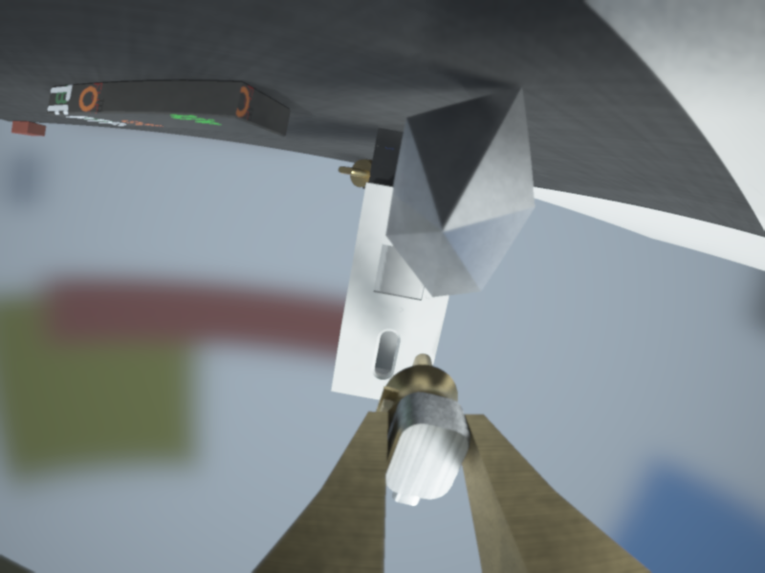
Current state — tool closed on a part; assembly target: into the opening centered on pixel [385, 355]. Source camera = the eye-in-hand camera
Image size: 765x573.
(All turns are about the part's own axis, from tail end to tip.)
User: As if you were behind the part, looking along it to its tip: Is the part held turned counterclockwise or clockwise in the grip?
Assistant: Clockwise
